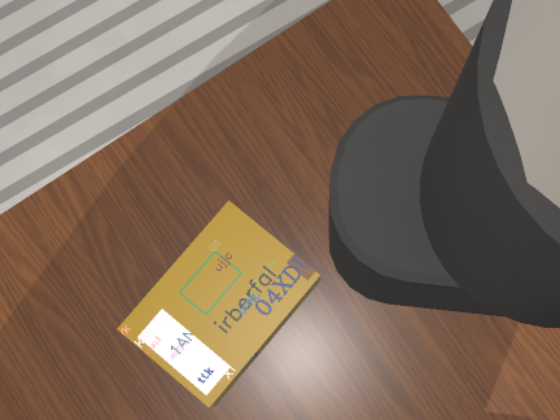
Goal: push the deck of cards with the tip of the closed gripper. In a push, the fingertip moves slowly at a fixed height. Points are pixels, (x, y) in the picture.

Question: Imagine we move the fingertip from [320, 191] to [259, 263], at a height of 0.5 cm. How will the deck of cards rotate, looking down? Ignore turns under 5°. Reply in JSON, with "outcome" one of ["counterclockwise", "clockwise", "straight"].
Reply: {"outcome": "straight"}
